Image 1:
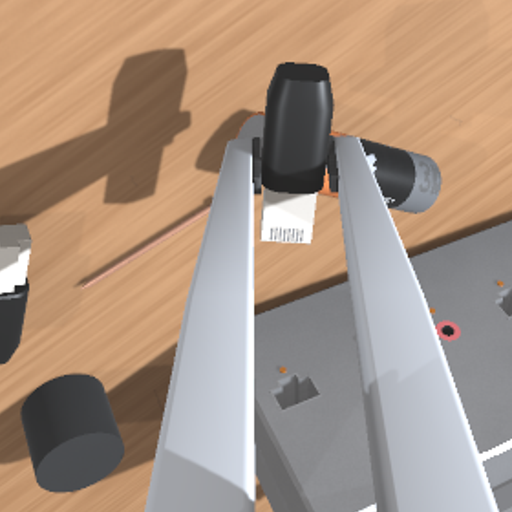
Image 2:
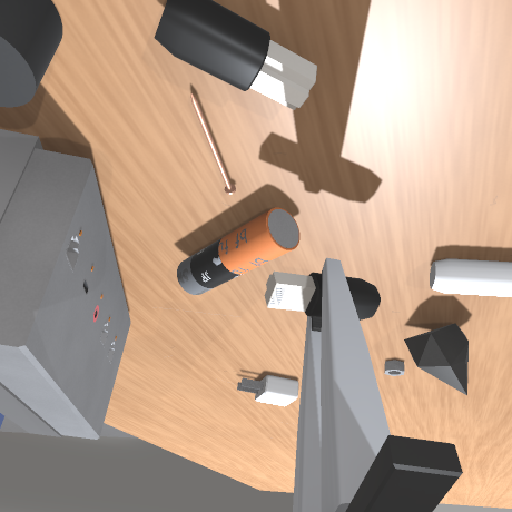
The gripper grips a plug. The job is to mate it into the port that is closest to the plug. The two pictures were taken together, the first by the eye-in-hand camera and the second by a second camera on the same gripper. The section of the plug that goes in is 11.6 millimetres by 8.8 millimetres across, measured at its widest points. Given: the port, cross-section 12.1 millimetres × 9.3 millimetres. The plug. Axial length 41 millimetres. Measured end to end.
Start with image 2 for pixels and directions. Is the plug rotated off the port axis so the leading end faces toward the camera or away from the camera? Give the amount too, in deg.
14° toward
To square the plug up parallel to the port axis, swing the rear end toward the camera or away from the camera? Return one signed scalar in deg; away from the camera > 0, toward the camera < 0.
-14
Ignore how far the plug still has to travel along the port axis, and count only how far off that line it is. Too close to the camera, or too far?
Too close.
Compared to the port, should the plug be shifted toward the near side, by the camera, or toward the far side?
Toward the far side, 5.3 mm.
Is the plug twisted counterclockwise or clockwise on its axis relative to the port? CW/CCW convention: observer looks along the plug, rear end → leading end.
Clockwise
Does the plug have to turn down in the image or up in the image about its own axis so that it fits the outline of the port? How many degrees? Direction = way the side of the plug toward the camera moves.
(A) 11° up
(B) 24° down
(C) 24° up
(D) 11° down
B
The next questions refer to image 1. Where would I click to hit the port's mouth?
[295, 392]
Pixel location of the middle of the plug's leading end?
[285, 235]
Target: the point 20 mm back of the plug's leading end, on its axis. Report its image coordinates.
[293, 160]
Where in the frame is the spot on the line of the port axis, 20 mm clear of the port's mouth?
[295, 350]
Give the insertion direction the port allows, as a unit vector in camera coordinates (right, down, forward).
[0.04, 0.79, 0.61]
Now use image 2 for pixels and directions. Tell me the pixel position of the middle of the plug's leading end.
[270, 289]
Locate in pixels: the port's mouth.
[72, 253]
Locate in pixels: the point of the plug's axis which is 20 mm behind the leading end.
[321, 295]
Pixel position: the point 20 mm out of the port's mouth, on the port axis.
[131, 263]
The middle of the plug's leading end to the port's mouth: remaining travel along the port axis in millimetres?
69.6 mm
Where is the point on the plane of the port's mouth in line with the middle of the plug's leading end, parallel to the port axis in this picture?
[67, 254]
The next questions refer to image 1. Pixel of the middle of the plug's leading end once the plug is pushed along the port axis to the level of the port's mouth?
[287, 407]
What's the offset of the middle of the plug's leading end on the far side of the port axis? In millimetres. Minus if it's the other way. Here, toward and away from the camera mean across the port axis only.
-4.7
